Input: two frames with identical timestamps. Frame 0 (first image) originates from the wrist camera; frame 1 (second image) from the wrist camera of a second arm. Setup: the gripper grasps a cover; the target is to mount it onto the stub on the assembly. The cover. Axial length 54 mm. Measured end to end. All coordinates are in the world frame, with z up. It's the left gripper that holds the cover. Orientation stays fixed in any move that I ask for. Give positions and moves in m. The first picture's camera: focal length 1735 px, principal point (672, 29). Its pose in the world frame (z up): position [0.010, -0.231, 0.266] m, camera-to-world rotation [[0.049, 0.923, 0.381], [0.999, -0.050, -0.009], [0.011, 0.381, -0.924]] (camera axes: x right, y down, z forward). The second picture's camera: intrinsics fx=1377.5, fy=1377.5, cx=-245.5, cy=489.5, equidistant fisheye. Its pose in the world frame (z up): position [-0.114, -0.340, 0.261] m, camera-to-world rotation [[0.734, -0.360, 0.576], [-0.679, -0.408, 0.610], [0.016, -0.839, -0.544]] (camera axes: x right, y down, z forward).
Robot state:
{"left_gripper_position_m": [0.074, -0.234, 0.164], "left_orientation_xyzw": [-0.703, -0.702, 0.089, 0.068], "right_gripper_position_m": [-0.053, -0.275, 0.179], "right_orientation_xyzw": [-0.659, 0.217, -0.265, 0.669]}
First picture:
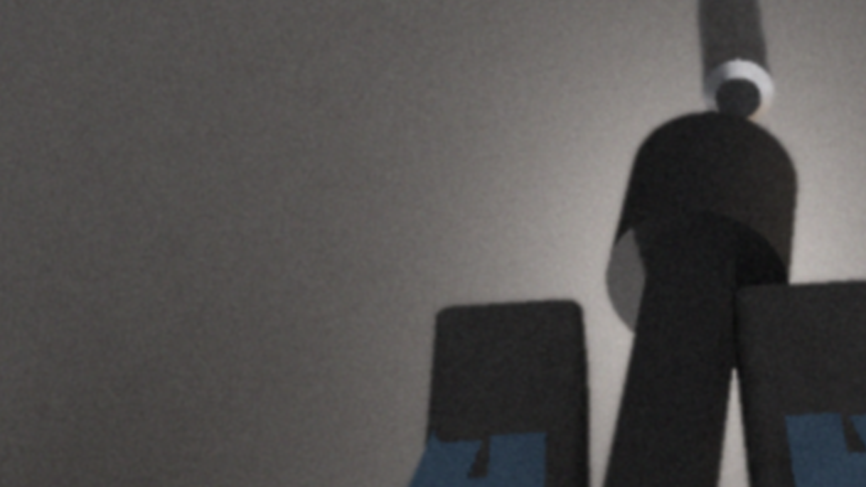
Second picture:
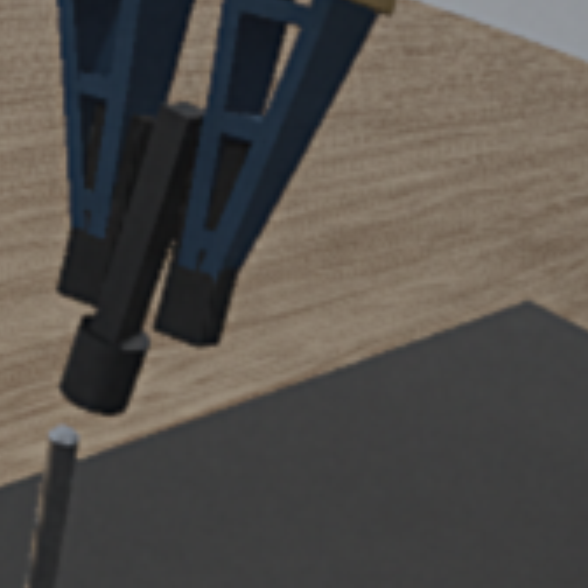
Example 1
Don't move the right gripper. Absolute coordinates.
[-0.053, -0.275, 0.179]

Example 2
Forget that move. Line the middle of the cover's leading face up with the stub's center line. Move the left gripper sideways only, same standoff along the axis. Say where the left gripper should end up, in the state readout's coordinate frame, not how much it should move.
[0.070, -0.232, 0.164]
